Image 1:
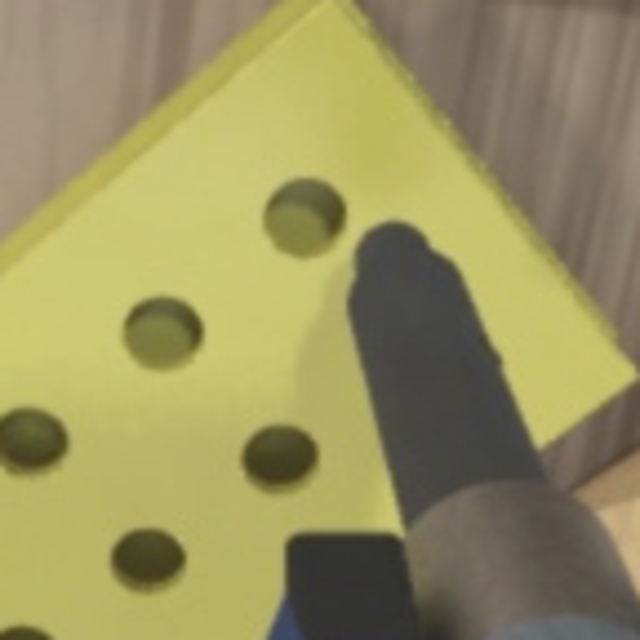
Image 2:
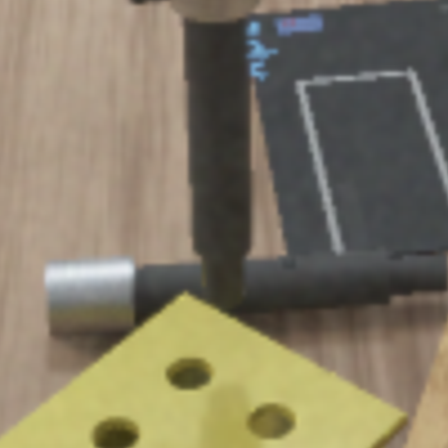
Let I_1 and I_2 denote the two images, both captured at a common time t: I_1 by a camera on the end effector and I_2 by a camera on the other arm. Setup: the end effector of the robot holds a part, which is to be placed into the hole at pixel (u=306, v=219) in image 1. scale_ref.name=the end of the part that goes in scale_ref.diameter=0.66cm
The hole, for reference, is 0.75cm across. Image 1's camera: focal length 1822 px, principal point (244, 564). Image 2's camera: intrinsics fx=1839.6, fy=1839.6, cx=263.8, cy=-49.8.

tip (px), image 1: (392, 257)
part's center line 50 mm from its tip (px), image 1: (490, 547)
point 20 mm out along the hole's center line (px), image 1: (318, 300)
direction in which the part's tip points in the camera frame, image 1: [-0.04, -0.49, 0.87]
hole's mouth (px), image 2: (189, 373)
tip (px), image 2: (224, 295)
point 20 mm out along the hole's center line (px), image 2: (182, 275)
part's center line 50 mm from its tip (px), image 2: (215, 23)
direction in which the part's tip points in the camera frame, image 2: [0.01, 0.87, 0.50]
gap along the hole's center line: 13.7 mm
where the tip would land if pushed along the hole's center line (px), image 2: (228, 361)
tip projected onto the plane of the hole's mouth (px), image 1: (378, 205)

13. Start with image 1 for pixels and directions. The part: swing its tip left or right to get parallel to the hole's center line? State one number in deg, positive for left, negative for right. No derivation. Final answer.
-1

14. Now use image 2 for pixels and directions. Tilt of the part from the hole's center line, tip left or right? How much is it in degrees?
left, 1°

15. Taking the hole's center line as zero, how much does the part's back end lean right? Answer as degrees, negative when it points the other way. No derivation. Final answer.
+1
